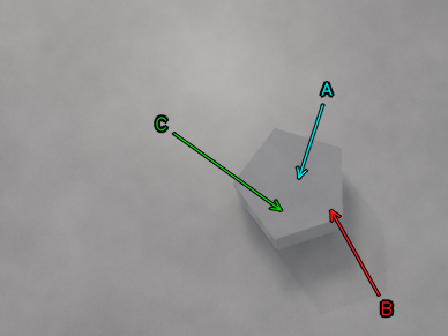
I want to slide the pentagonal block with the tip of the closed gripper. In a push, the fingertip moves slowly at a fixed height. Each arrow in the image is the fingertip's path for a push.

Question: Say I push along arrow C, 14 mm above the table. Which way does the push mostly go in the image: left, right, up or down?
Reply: right

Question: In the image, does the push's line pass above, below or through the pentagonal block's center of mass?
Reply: Below it

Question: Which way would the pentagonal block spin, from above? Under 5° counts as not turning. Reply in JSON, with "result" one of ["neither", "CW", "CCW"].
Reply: {"result": "CCW"}
